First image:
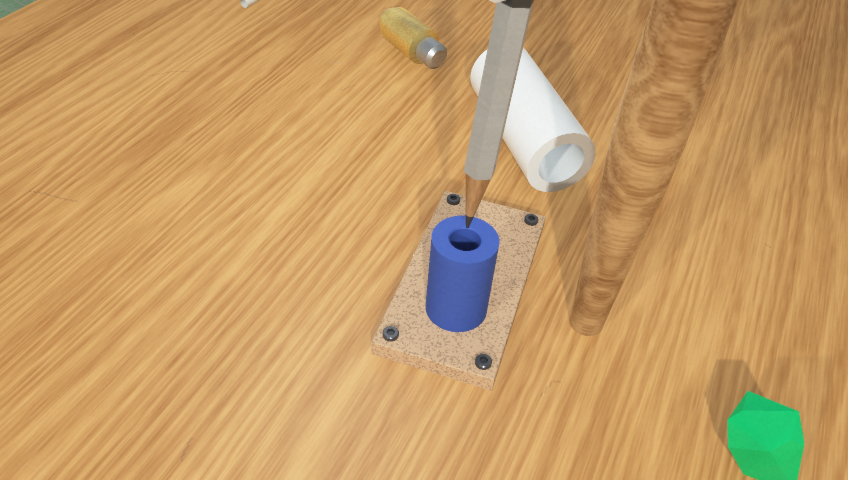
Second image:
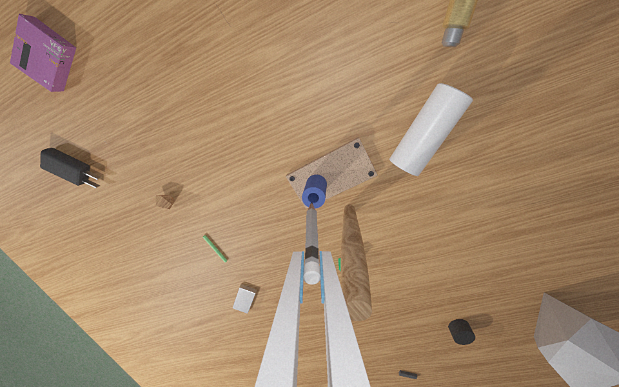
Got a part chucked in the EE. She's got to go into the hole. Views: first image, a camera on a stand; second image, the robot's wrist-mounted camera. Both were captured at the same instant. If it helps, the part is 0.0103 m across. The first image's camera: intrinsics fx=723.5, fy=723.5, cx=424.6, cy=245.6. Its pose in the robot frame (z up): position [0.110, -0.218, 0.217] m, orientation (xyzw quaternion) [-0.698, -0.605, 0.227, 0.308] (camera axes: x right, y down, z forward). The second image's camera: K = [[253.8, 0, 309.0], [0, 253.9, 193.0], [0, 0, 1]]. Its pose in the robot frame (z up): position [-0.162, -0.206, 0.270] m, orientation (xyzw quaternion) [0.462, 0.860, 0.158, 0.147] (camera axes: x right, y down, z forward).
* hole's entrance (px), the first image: [465, 238]
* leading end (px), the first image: [467, 227]
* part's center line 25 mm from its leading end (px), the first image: [480, 165]
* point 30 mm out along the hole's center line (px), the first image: [474, 170]
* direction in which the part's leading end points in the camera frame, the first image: [-0.13, 0.75, 0.65]
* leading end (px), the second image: [311, 202]
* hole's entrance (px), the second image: [313, 198]
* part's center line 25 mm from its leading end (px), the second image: [311, 214]
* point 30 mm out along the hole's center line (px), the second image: [310, 212]
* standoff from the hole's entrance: 7.0 mm
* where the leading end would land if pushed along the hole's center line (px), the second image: [312, 199]
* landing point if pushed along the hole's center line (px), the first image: [465, 242]

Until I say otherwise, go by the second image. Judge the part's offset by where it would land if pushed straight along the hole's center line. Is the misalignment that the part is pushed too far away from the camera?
Yes

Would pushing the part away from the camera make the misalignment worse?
Yes

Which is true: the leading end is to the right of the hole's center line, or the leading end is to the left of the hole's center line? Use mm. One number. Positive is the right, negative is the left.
-1.0

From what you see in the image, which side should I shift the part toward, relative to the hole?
The right

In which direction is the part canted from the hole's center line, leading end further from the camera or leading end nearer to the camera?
further

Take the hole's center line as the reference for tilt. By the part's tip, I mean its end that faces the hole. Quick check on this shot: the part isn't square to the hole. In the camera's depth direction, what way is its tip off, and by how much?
Away from the camera, 1.6°

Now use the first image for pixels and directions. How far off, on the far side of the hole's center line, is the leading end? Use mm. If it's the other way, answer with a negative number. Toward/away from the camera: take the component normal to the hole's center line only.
-1.7

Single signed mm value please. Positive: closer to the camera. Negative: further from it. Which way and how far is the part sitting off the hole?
1.7
